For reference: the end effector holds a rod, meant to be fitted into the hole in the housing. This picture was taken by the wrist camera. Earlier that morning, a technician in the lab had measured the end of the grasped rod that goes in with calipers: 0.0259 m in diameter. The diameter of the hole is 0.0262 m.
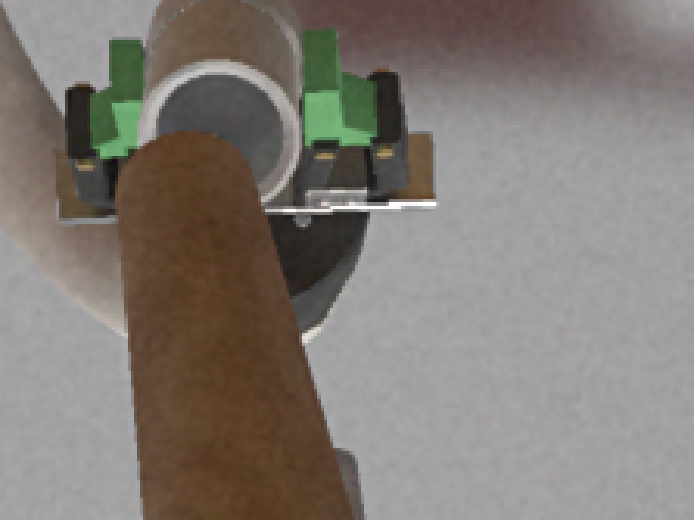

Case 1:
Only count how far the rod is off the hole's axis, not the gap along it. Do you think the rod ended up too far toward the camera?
Yes
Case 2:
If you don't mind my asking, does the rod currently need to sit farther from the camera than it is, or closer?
farther
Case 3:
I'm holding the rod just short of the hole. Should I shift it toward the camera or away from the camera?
I should shift it away from the camera.
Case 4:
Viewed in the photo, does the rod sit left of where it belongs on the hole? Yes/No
Yes
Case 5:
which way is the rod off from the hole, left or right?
left
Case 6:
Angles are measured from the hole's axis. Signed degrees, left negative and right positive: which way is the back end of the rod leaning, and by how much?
+7.7°
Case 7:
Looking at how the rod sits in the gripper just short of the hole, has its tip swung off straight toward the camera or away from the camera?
Its tip has swung 2.9° away from the camera.
